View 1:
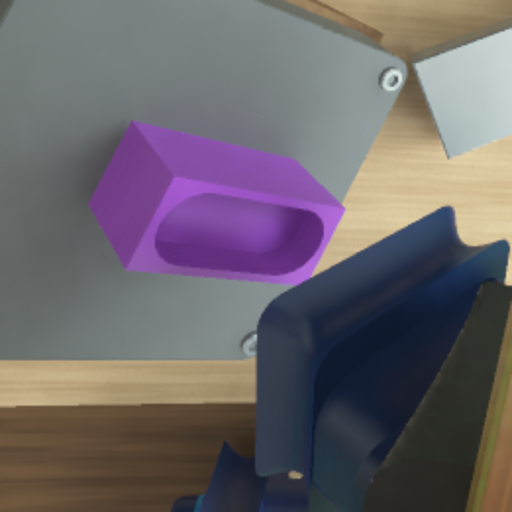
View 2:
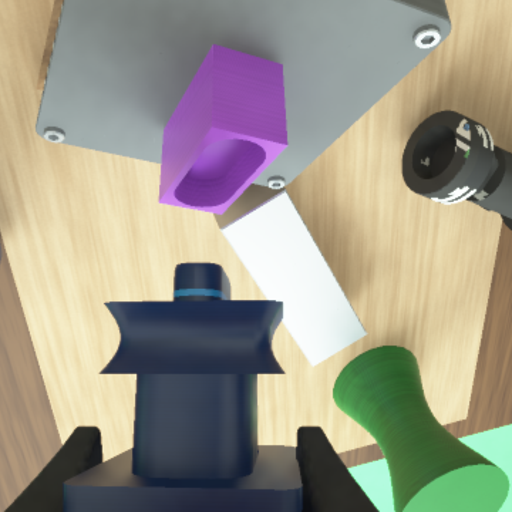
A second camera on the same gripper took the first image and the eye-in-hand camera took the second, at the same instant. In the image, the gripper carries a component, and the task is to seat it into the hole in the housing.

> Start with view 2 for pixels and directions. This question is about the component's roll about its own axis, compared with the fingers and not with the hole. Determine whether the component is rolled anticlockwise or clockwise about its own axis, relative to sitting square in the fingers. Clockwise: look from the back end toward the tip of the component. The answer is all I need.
anticlockwise

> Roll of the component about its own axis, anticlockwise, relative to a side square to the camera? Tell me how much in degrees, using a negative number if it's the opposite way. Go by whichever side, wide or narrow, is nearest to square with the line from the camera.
7.7

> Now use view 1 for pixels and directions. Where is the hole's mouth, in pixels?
(246, 236)

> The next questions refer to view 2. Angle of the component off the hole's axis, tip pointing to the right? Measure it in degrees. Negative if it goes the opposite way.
-0.3

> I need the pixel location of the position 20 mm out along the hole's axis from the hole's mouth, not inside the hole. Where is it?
(216, 253)

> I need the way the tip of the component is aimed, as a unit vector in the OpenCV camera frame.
[0.00, -0.94, 0.34]

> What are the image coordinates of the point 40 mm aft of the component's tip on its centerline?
(201, 464)

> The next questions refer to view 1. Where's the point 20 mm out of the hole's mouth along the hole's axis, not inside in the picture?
(293, 295)

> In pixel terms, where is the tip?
(331, 306)

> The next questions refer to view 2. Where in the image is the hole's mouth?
(217, 176)

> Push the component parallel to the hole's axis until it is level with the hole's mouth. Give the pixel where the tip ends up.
(206, 188)

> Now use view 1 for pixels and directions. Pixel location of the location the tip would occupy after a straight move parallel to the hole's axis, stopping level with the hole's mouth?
(276, 241)

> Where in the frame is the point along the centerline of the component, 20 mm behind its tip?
(408, 368)

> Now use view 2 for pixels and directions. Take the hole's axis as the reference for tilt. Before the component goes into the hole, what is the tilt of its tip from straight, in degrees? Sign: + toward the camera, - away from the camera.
+10.4°

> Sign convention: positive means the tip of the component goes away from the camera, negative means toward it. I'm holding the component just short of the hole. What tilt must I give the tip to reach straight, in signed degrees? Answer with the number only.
10.4

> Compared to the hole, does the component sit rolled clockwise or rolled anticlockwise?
anticlockwise

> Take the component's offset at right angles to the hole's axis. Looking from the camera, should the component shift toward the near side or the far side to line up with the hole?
Near side

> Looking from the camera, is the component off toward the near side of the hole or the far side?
Far side

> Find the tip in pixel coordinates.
(204, 273)
